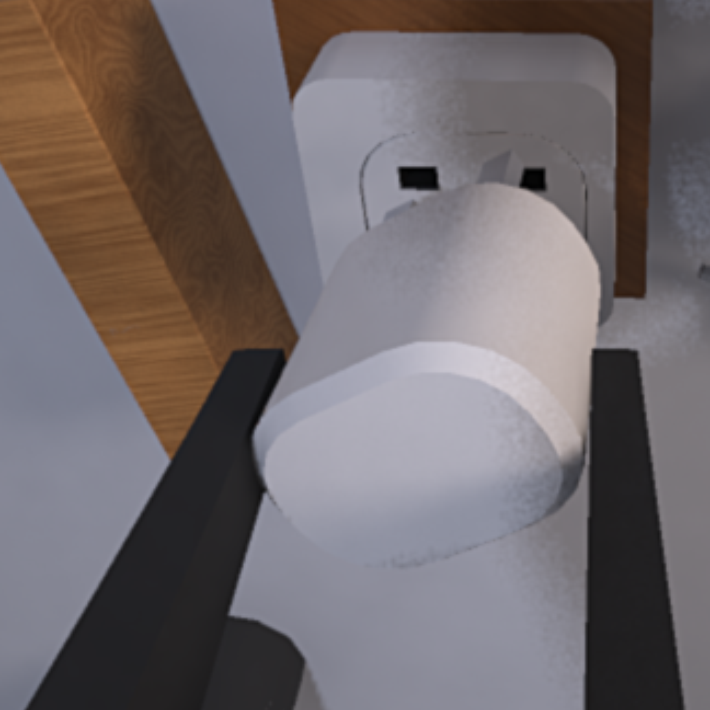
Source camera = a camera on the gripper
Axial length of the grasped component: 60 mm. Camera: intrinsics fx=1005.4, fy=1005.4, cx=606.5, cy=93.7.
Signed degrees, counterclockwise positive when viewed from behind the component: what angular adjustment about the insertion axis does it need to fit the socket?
-31
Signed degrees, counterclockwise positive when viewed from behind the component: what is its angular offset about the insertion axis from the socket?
+31
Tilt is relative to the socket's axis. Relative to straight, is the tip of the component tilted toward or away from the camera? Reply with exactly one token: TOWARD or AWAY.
AWAY
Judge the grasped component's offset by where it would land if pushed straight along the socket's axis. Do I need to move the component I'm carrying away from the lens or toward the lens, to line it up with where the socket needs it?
I need to move it away from the lens.
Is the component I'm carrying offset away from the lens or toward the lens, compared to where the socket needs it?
It's offset toward the lens.
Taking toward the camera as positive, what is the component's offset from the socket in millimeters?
12 mm
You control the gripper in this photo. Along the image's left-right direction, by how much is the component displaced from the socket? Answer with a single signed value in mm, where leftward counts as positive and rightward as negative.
-2 mm
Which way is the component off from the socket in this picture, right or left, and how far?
Right, 2 mm
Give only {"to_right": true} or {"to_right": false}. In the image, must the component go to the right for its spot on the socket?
{"to_right": false}
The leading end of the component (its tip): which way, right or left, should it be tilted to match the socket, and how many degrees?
Left, 3°
